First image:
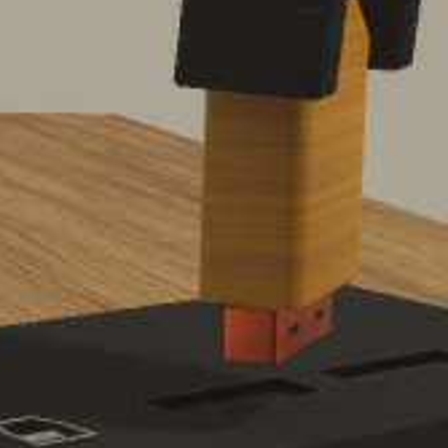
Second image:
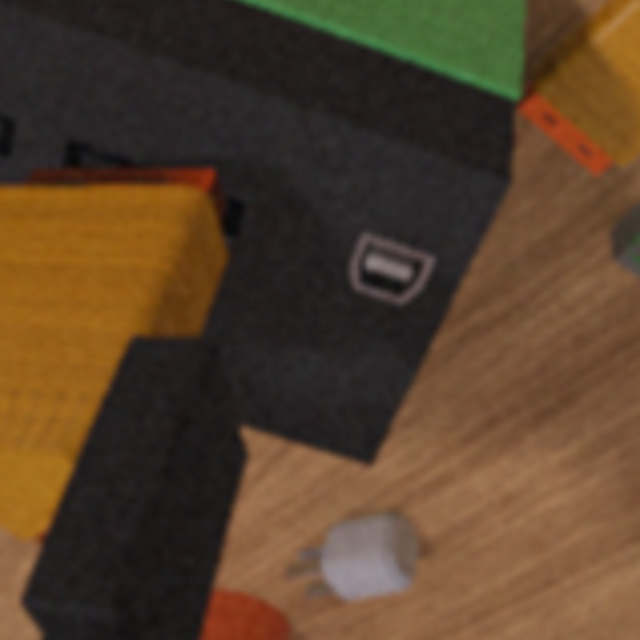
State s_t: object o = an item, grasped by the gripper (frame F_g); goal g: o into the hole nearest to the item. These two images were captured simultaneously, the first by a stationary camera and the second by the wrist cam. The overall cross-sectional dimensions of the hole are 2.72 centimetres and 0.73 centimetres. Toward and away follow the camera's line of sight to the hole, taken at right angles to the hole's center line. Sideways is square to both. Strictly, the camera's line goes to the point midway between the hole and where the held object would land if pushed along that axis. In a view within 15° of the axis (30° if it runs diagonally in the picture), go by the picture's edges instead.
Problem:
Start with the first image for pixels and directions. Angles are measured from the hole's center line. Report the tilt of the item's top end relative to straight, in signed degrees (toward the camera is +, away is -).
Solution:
-2.3°
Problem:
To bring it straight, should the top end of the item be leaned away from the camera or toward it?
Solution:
Lean it 2.3 degrees toward the camera.
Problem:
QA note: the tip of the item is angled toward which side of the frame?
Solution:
Right
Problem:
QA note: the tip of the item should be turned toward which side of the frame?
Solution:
Left
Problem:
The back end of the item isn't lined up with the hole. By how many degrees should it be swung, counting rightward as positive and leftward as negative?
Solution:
+4.5°
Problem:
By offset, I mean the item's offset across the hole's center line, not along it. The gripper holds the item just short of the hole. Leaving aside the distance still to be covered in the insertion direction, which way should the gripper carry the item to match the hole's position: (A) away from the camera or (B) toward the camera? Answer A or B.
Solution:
A
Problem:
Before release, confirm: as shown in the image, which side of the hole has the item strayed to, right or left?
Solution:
Right
